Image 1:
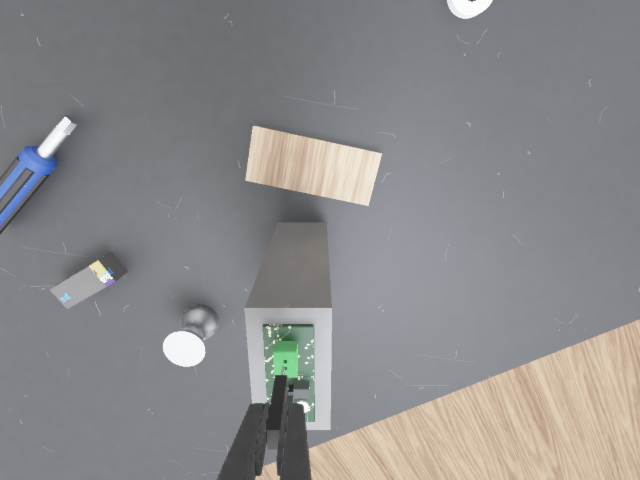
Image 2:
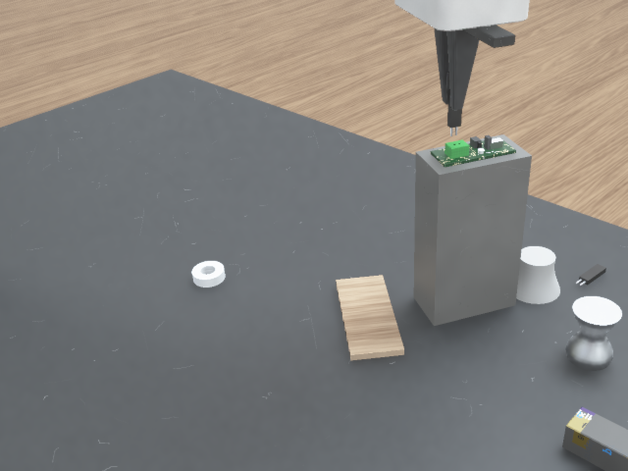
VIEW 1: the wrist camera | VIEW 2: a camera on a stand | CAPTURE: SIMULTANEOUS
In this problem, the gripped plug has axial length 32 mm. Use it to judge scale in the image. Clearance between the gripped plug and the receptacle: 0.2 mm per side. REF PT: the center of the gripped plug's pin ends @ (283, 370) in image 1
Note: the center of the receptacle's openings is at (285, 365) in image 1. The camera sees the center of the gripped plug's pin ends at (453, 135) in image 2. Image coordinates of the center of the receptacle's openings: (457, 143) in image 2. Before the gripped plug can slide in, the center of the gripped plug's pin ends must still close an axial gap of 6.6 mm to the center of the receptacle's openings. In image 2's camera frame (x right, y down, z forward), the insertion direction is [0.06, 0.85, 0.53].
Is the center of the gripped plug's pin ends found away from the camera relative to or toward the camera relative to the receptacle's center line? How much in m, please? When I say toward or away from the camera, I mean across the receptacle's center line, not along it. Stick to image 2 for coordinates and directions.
0.0013 m toward

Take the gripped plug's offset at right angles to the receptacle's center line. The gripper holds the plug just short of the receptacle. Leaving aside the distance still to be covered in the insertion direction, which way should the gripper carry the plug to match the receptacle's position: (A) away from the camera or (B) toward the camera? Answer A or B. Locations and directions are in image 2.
A
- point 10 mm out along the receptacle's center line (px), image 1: (282, 382)
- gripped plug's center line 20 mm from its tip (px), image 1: (277, 409)
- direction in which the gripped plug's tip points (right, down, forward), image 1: [0.00, -0.33, 0.94]
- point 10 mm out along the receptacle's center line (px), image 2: (457, 130)
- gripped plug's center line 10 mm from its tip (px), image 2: (454, 121)
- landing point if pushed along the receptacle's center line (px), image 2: (453, 144)
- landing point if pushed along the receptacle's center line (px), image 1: (284, 359)
